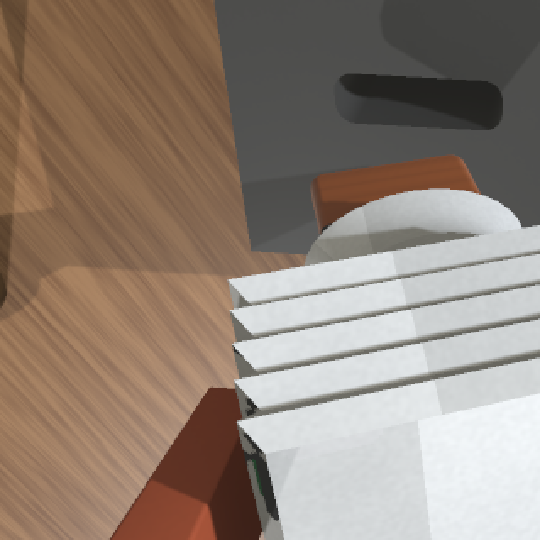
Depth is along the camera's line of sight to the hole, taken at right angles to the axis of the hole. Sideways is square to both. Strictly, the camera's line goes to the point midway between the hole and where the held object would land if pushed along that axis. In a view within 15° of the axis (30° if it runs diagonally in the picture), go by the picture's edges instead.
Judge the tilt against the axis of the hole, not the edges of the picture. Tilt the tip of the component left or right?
Right
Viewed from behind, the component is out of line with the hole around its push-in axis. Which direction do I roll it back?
Clockwise
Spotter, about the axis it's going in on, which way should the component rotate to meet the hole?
Clockwise
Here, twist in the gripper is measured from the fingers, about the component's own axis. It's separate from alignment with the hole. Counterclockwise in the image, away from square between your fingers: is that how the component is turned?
Yes
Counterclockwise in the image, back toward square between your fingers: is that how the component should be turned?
No
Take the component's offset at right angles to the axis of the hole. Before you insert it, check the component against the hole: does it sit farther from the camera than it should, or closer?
Farther
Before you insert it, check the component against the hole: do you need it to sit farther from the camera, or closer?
Closer
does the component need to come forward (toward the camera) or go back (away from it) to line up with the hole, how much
forward, 8.8 mm
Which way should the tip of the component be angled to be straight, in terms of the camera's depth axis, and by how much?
Toward the camera, 9°
